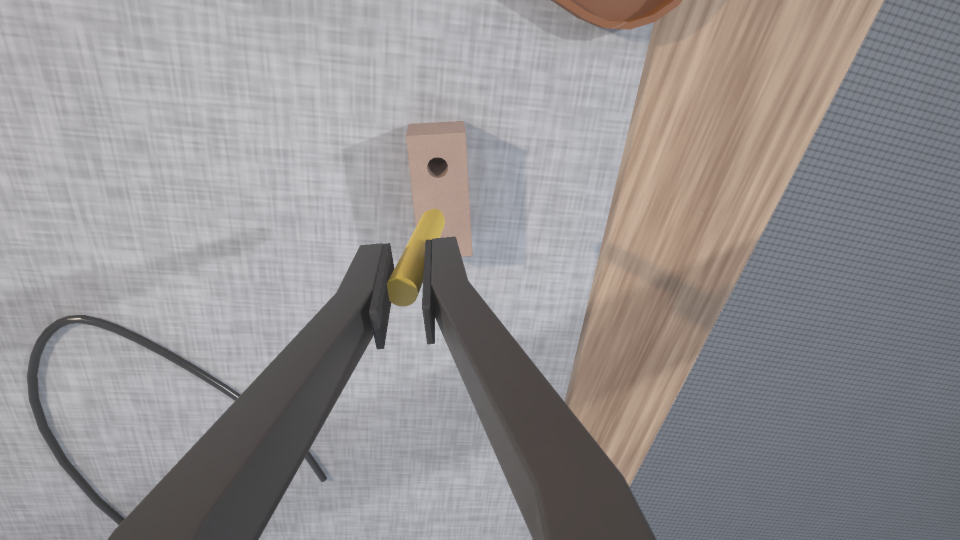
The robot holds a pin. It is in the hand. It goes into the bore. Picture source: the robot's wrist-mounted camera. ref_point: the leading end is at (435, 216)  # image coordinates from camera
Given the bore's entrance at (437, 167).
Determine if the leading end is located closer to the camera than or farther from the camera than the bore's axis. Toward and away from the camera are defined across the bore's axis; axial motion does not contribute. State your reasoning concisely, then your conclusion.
Leading end at (435, 216), bore at (437, 167)
Gap along the axis ≈ 34.2 mm
Pushed straight in, it lands at (435, 183)
Its miss has a component of 16.0 px farther from the camera
Scale that way ≈ 2.51 px/mm
Offset = 16.0 / 2.51 = 6.4 mm
=> farther
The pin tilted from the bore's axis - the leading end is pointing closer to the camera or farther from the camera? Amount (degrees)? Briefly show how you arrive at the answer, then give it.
Leading end at (435, 216)
50 mm back along its center line: (405, 283)
If it were straight, that would be at (434, 292)
The difference has a component of 7.1 px closer to the camera
At about 3.55 px/mm, that's 7.1 / 3.55 = 2.0 mm
Its rear end leans asin(2.0 / 50) = 2° that way, so its leading end points farther from the camera
=> farther, 2°
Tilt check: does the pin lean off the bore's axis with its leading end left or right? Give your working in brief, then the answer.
Leading end at (435, 216)
50 mm back along its center line: (405, 283)
If it were straight, that would be at (434, 292)
The difference has a component of 29.1 px left
At about 4.12 px/mm, that's 29.1 / 4.12 = 7.1 mm
Its rear end leans asin(7.1 / 50) = 8° that way, so its leading end points right
=> right
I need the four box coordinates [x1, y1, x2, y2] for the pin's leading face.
[427, 208, 443, 223]
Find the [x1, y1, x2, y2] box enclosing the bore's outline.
[427, 157, 448, 177]
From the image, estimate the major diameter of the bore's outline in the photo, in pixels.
21 px
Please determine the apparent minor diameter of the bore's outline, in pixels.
20 px
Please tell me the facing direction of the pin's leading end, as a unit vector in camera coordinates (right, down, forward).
[0.07, -0.43, 0.90]
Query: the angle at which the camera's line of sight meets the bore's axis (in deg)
16°
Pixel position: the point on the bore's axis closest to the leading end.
(437, 198)
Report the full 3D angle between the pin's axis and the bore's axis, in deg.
8°
